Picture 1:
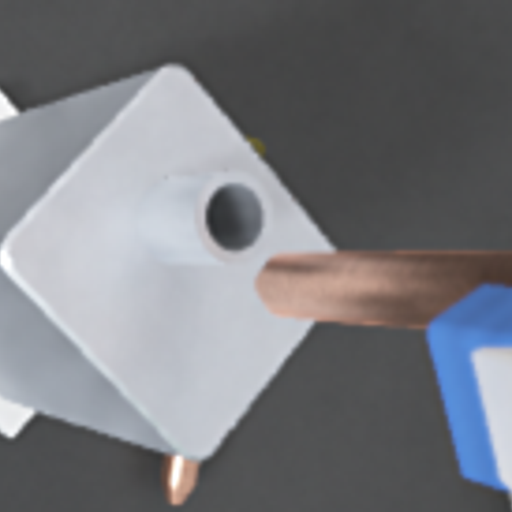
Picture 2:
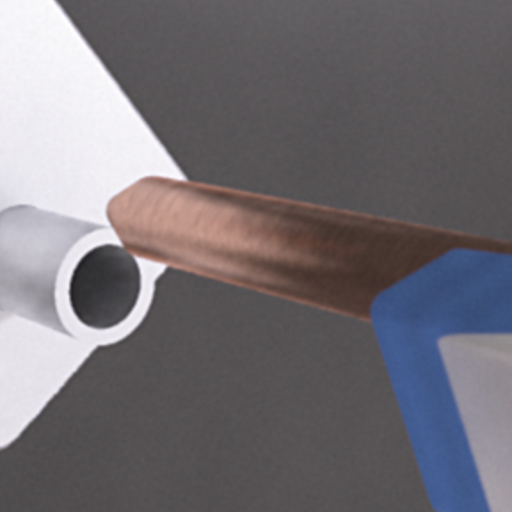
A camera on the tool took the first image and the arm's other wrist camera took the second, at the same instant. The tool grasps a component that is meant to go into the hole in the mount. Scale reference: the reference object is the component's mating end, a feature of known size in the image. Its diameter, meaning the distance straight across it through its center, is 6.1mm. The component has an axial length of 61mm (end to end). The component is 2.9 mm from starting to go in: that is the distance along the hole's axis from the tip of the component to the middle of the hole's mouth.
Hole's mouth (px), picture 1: [235, 217]
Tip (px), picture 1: [264, 283]
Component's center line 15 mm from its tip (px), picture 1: [360, 287]
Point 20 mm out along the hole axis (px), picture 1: [362, 209]
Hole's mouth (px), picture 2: [105, 286]
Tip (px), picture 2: [119, 209]
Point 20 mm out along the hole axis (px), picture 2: [294, 348]
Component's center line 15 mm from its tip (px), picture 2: [262, 243]
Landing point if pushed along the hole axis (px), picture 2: [95, 204]
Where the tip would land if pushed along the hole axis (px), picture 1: [248, 283]
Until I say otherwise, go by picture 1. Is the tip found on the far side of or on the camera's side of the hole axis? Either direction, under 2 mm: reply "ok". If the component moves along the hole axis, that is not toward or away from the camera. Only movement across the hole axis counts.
ok
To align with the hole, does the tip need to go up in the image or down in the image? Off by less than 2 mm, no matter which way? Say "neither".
Up
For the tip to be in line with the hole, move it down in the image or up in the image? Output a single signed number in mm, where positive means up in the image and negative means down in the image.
+6.5
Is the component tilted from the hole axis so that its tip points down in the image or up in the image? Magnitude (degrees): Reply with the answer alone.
0 deg
